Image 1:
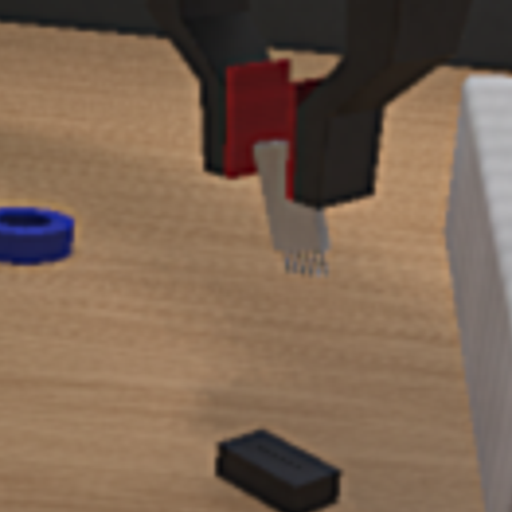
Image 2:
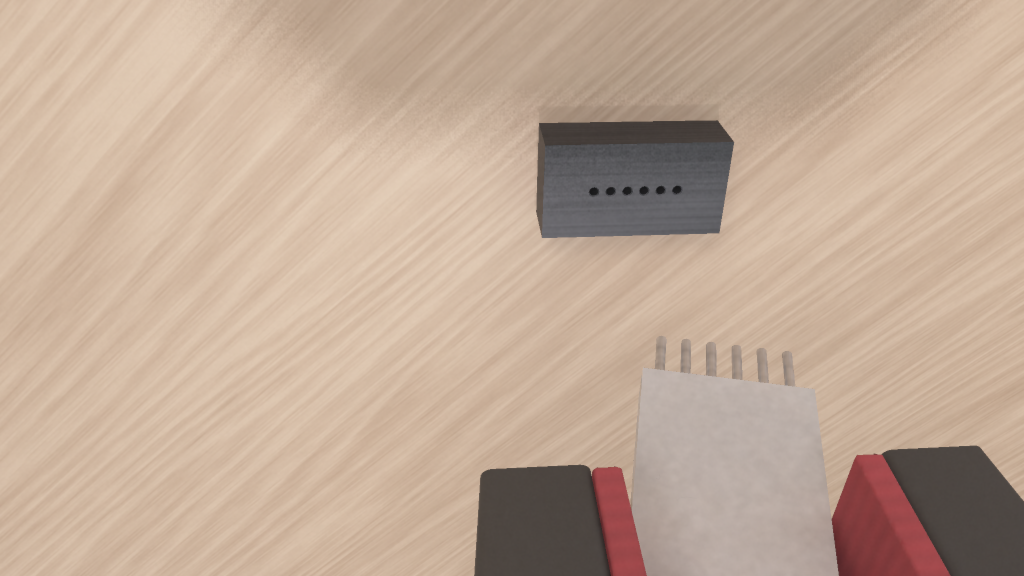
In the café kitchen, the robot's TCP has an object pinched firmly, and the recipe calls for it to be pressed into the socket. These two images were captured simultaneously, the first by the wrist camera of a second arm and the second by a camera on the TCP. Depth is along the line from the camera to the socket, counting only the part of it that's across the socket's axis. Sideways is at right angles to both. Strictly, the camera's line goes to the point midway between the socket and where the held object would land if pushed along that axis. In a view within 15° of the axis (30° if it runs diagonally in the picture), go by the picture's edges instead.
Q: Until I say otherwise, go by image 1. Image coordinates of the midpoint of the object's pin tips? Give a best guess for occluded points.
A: [307, 274]
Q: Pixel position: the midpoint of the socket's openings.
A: [278, 456]
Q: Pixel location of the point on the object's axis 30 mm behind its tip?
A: [282, 150]
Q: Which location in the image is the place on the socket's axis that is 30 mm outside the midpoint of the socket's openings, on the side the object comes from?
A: [289, 339]
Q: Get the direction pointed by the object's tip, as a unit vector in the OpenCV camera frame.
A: [0.19, 0.97, 0.15]
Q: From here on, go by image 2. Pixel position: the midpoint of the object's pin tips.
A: [723, 346]
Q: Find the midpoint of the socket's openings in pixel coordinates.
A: [635, 191]
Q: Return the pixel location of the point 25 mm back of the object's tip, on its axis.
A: [728, 563]
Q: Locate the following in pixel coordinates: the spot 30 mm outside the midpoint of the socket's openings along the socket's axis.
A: [685, 299]
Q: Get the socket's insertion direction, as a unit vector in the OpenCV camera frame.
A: [-0.08, -0.54, 0.84]
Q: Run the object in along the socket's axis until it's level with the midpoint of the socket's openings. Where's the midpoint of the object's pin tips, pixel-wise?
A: [635, 165]
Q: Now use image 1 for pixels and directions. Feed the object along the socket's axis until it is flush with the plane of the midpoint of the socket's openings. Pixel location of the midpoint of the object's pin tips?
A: [289, 451]
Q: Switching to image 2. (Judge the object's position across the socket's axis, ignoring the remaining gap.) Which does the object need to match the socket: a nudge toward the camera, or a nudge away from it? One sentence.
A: It needs a nudge away from the camera.
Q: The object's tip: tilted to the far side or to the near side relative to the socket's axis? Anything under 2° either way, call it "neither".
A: neither
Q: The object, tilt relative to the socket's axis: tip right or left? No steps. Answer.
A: right
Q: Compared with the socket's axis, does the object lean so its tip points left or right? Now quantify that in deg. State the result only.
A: right, 17°
